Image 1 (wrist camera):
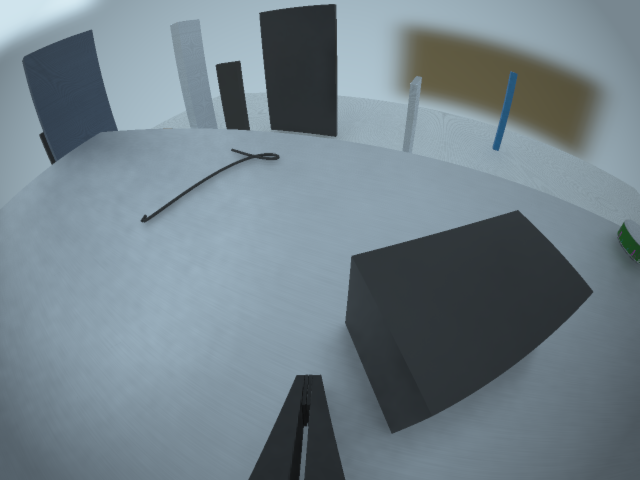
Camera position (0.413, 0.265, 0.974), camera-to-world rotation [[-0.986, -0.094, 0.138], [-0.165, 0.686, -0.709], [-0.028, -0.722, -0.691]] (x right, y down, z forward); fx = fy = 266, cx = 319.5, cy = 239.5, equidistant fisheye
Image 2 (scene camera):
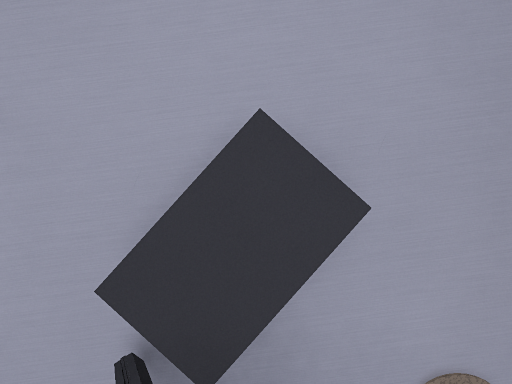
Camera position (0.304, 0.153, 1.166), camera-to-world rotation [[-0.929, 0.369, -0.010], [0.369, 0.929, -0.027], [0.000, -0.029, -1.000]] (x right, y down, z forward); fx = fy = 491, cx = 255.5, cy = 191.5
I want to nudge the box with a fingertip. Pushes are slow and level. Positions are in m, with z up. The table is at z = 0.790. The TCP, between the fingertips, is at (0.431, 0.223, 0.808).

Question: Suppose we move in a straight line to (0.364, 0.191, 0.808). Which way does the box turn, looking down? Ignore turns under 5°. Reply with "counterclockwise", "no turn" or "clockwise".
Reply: no turn

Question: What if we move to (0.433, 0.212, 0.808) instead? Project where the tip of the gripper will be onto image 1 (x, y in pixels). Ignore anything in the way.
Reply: (308, 368)

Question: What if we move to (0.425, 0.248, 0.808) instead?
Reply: (310, 424)

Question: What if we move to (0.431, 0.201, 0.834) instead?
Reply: (313, 337)

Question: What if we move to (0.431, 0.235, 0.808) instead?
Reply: (305, 402)
